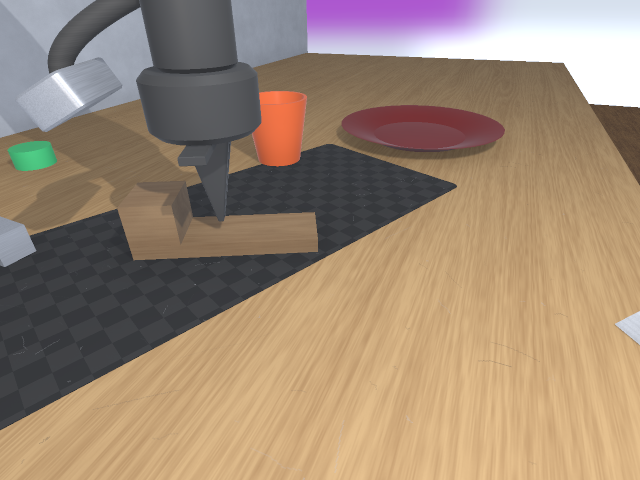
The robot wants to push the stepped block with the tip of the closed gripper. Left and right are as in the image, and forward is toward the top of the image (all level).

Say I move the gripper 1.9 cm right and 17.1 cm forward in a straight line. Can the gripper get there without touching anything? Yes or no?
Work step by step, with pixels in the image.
Path of the gripper's tip: (222, 219) to (267, 150)
Height above the table: 2.2 cm to 2.2 cm
After 15.7 cm, a finger hits the cup at (271, 104).
Answer: No
